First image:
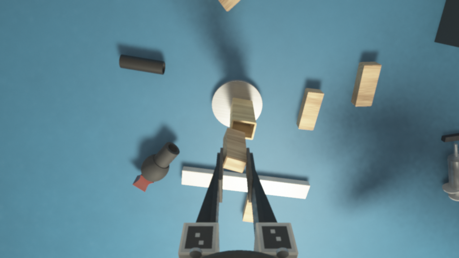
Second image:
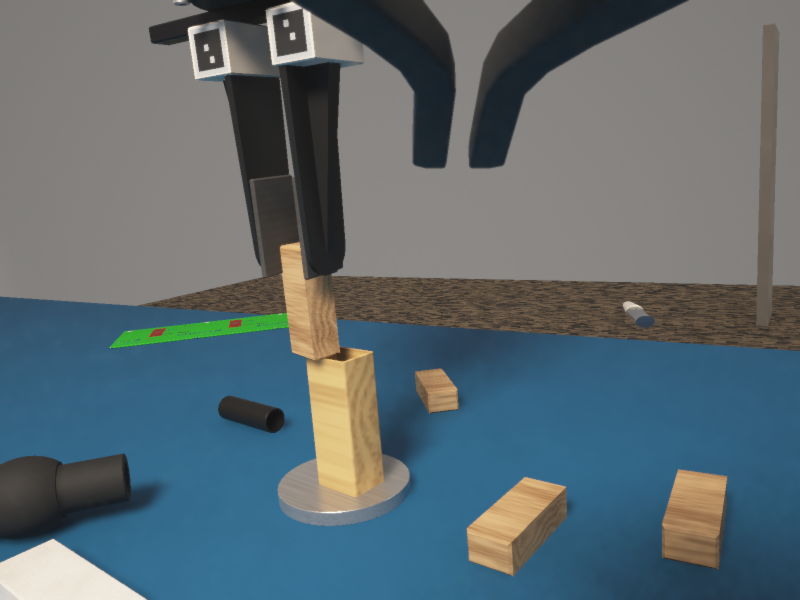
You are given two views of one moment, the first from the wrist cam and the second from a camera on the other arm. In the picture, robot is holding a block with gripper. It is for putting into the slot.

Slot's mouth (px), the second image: x=339, y=354
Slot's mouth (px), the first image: x=242, y=129
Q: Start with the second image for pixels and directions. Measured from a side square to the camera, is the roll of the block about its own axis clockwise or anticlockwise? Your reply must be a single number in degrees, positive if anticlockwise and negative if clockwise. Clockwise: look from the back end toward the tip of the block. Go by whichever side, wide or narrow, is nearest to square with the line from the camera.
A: +31
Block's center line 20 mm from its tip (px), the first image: x=234, y=148
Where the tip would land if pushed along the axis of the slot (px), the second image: x=316, y=355
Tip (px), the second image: x=316, y=354
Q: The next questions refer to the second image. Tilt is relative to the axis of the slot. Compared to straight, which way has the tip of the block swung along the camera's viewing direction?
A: Away from the camera
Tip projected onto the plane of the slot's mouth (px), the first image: x=233, y=134
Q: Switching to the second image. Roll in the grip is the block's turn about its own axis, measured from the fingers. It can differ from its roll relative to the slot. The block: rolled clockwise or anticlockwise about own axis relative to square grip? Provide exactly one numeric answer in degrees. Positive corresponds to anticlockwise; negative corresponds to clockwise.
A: -19
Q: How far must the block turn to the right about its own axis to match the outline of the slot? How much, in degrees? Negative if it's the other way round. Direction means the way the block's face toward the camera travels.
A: +9
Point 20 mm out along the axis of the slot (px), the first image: x=243, y=141
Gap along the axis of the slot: 0.0006 m
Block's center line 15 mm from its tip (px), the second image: x=311, y=315
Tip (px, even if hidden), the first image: x=233, y=134
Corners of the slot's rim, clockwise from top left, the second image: x=309, y=355, x=336, y=346, x=369, y=352, x=343, y=361
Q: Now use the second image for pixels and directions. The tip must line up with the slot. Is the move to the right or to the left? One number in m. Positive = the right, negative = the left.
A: +0.0086
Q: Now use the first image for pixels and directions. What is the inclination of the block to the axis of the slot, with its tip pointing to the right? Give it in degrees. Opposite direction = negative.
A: -1
